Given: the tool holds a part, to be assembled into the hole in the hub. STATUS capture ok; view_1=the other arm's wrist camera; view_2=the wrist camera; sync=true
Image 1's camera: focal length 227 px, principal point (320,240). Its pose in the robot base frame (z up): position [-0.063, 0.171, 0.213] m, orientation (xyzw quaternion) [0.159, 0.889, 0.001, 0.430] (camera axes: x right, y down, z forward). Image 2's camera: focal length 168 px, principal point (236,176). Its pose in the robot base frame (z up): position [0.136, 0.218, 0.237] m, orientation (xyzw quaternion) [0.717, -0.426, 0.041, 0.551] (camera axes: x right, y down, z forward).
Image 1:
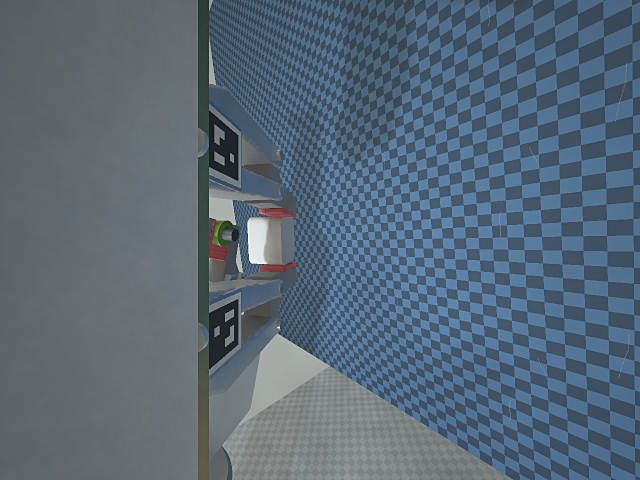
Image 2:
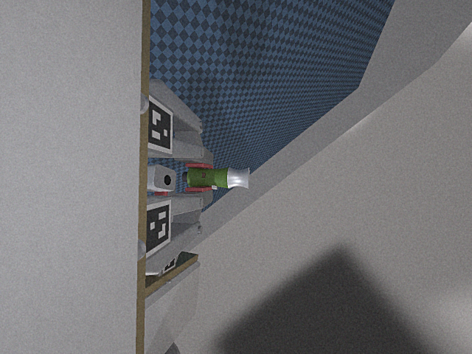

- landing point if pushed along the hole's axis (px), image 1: (256,235)
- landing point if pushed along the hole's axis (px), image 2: (168,178)
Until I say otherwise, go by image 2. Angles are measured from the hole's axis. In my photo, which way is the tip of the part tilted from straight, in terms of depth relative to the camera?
Toward the camera
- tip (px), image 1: (235,235)
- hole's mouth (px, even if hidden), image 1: (255,236)
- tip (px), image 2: (184,177)
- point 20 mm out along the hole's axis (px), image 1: (223,236)
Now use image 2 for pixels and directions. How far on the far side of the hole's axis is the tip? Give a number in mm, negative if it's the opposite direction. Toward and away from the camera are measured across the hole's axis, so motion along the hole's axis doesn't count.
+0.9
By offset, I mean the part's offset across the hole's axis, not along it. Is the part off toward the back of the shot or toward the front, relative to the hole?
Toward the back
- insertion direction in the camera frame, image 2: [-0.96, 0.06, 0.27]
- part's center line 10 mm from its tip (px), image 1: (219,232)
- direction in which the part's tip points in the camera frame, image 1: [0.97, 0.15, -0.20]
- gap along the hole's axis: 13.7 mm
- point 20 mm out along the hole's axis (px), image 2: (191,178)
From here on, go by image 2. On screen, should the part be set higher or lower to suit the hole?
lower
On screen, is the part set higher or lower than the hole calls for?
higher
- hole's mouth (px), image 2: (167,180)
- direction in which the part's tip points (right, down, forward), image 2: [-0.99, -0.02, 0.14]
